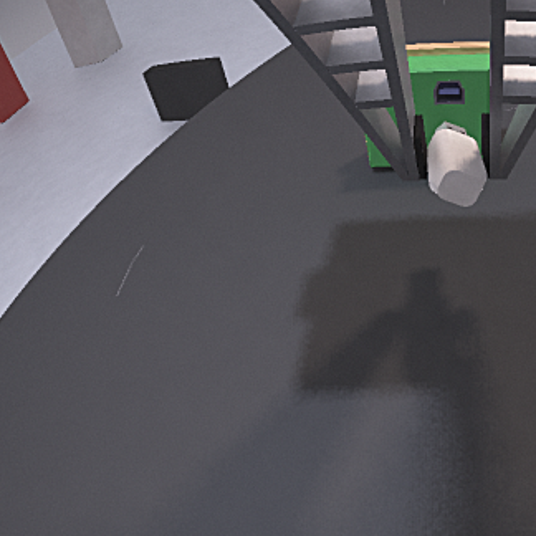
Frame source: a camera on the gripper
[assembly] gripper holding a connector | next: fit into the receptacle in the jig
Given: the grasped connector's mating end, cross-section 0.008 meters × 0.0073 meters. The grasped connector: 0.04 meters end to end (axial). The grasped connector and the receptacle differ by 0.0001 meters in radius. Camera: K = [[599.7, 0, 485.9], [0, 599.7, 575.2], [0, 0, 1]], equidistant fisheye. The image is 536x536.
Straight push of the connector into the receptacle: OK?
Not yet. Tilt the connector's tail end 4° to the left and 13° further from the camera, pivoting on its leading end. Turn it 27° anticlockwise, as seen from its tail end. Shift the connector 1.3 mm to the left and 6.8 mm further from the camera. Then guide it straight in.
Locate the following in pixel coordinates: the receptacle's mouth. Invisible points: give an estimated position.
[449, 92]
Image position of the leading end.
[449, 136]
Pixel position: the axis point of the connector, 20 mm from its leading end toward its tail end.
[453, 158]
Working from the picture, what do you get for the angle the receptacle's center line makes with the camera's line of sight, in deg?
25
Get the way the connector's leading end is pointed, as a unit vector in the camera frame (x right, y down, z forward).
[-0.10, -0.85, 0.52]
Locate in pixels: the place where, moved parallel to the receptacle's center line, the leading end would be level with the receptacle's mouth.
[455, 75]
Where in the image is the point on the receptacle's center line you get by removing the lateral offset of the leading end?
[442, 156]
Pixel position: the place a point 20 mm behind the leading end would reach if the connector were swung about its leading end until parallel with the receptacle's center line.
[445, 174]
